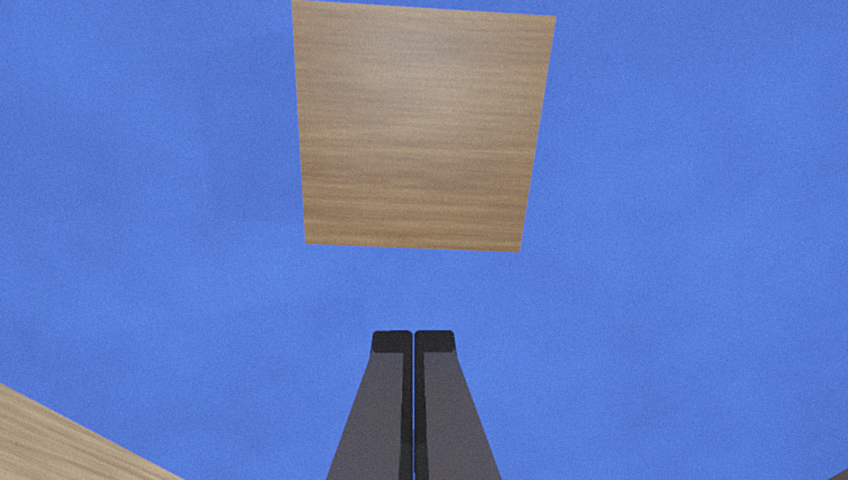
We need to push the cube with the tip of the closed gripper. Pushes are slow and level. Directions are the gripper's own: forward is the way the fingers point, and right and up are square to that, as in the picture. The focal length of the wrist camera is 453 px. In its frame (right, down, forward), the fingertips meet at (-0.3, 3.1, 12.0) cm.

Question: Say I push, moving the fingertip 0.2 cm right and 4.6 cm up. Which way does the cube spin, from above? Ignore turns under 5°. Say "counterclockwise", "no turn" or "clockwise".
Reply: no turn

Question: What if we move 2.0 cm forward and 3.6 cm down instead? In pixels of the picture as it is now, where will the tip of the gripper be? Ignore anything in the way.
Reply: (413, 405)

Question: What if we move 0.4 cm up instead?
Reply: (413, 343)

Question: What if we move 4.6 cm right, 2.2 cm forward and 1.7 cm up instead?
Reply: (567, 259)

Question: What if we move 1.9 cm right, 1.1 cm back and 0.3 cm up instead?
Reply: (491, 376)
